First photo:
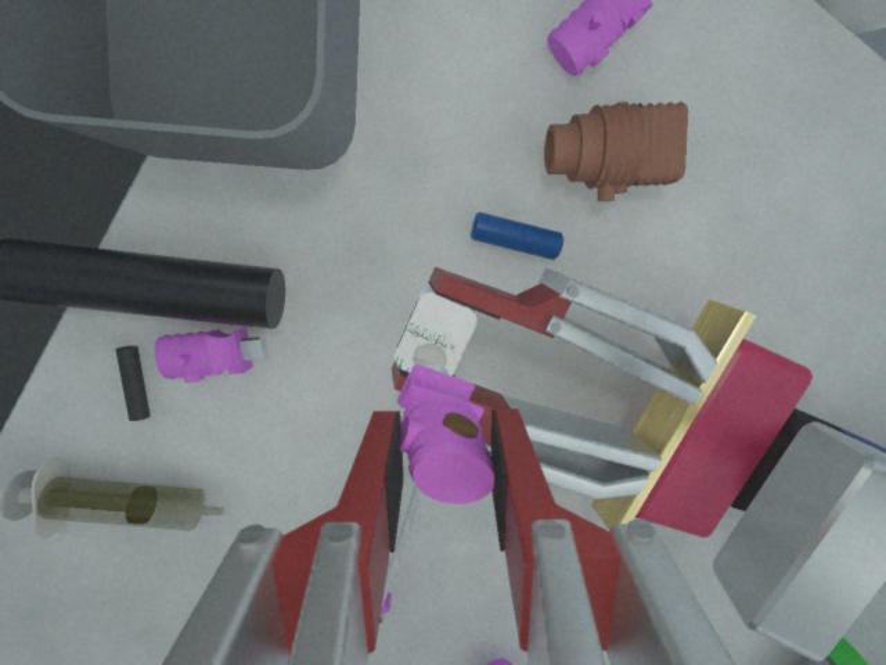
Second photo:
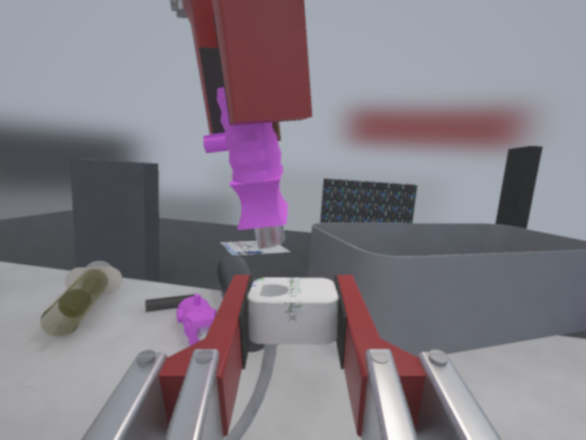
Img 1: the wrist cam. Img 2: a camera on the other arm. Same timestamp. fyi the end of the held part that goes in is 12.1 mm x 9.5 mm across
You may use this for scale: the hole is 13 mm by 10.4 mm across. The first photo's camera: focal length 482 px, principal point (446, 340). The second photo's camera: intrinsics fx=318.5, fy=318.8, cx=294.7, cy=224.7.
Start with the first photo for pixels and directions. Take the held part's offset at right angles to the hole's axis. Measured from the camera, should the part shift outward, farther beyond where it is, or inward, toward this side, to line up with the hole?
Inward

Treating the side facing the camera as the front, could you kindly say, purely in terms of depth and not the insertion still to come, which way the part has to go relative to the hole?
Toward the front

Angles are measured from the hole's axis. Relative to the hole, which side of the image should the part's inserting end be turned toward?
Right

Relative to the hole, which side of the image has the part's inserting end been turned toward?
Left

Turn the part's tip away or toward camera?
away

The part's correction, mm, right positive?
-1.9 mm

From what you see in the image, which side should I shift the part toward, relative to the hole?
The left

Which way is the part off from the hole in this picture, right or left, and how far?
Right, 1.9 mm
